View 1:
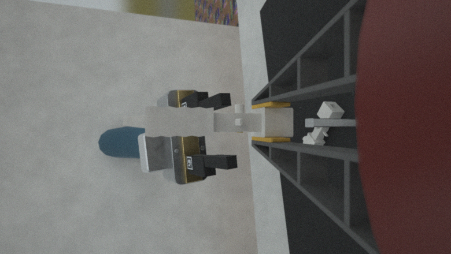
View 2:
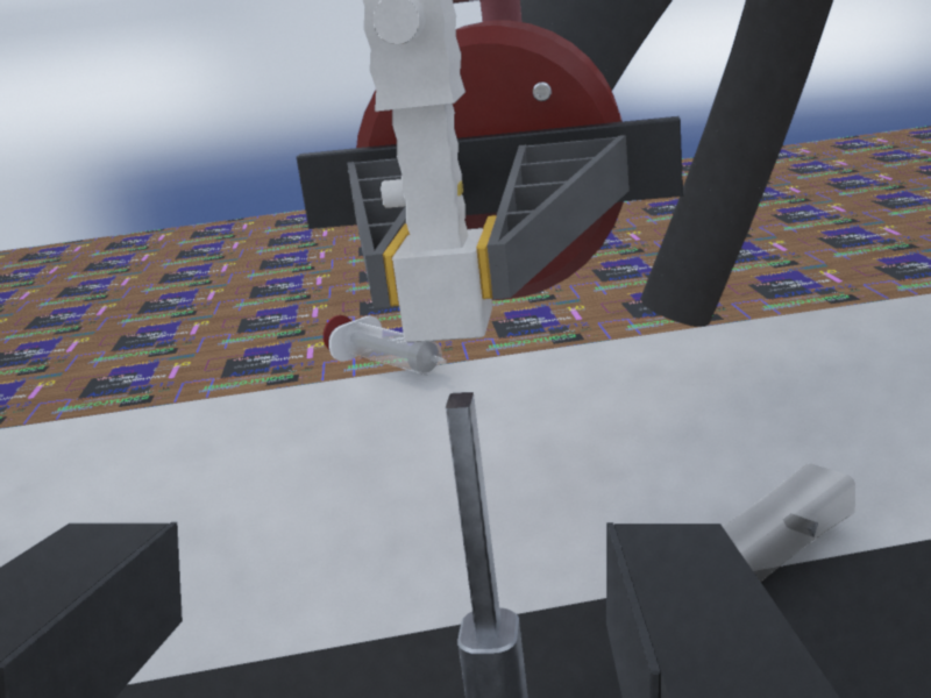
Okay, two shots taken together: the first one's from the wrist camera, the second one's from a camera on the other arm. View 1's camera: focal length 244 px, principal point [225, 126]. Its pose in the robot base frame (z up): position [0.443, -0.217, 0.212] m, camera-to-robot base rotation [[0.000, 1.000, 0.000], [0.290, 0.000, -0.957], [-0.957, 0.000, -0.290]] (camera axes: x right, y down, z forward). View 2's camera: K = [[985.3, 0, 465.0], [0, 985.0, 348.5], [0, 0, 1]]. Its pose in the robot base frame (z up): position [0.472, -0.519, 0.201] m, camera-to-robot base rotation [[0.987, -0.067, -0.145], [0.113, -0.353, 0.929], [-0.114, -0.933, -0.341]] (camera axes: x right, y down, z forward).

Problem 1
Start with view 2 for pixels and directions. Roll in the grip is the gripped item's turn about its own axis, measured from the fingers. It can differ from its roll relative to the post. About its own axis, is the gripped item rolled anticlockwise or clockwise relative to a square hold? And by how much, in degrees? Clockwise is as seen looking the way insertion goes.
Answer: 0 degrees
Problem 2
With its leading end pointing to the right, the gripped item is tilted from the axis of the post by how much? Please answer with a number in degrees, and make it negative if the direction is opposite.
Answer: 0
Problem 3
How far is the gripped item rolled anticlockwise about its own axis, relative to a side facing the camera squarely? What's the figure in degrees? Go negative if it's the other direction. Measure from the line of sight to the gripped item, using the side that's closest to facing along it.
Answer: -10
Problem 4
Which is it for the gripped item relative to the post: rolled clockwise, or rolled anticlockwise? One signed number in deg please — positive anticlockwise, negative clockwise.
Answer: 0
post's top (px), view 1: [309, 122]
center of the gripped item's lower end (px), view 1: [284, 122]
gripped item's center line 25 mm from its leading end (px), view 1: [242, 122]
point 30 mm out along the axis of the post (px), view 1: [261, 122]
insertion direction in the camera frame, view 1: [0.96, 0.00, 0.29]
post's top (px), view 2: [459, 400]
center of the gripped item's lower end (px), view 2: [450, 324]
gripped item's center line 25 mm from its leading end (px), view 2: [434, 199]
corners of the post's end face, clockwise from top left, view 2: [449, 393], [474, 391], [470, 407], [444, 408]
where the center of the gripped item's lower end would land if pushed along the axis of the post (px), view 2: [459, 400]
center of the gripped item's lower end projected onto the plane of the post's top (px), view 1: [309, 122]
